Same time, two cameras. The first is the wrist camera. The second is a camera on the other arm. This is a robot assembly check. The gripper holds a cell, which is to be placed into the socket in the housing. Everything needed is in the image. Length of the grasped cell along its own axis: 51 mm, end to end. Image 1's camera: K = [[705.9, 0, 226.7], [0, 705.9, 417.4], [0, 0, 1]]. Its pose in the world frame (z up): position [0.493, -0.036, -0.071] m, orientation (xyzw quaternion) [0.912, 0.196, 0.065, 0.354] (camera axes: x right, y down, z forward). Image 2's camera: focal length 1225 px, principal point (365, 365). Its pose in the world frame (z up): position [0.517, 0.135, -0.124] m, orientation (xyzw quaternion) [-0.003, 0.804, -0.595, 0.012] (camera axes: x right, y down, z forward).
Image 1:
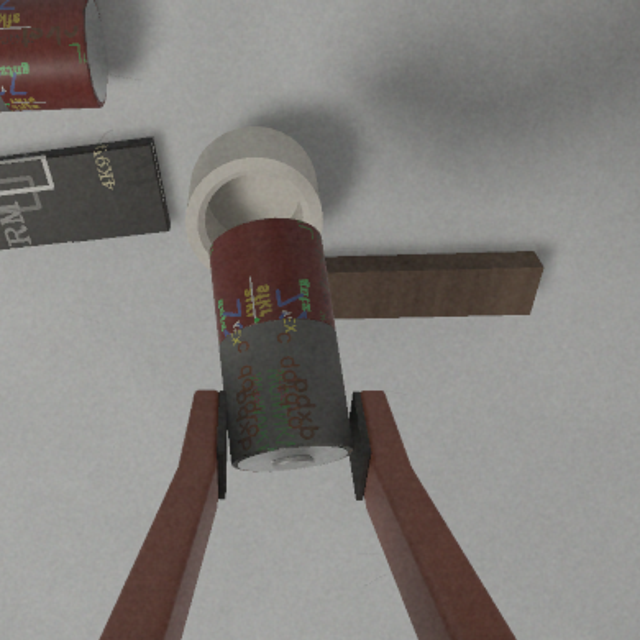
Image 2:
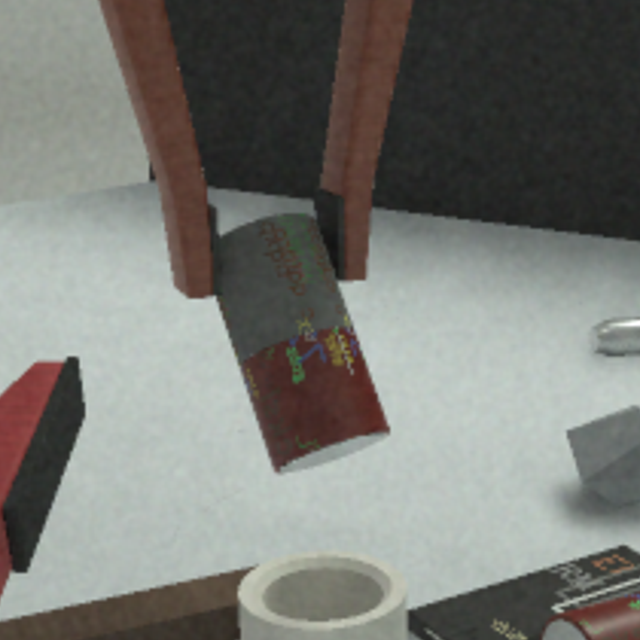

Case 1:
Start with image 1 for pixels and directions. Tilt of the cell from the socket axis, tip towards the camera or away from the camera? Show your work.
If it were straight, the cell would be seen about 29° from end-on
It's seen about 62° from end-on
Its rear end leans 62 - 29 = 33° away from the camera, so its tip points towards the camera
Answer: towards
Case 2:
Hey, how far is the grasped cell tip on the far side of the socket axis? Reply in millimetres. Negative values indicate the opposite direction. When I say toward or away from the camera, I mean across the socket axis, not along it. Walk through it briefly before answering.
Image 1: tip at (265, 247), socket at (253, 225)
Image 2: tip at (333, 453), socket at (322, 587)
Let g be the gap along the axis, d the offset away from image 1's camera, and s the offset to the right in image 1
s ≈ 2.7 mm
In image 1 it looks 4.9 mm out along the axis: 0.45 g + 0.89 d - 0.01 s = 4.9
In image 2 it looks 27.7 mm out along the axis: 0.89 g + 0.42 d - 0.18 s = 27.7
Solving: g = 38.2 mm, d = -13.8 mm
Answer: -13.8
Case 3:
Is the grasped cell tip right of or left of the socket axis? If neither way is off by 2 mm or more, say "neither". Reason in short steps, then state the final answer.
Tip at (265, 247), socket at (253, 225)
Gap along the axis ≈ 38.1 mm
Pushed straight in, it lands at (262, 177)
Its miss has a component of 9.8 px right
Scale that way ≈ 3.63 px/mm
Offset = 9.8 / 3.63 = 2.7 mm
Answer: right
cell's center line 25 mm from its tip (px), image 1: (278, 349)
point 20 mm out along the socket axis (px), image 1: (254, 260)
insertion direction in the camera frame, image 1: [0.02, -0.67, 0.74]
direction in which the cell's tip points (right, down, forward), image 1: [-0.10, -0.96, 0.26]
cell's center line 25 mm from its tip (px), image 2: (295, 343)
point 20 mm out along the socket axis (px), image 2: (320, 507)
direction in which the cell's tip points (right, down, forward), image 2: [0.33, 0.93, -0.19]
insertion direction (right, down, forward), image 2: [0.02, 0.96, 0.29]
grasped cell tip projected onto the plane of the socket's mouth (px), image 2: (337, 615)
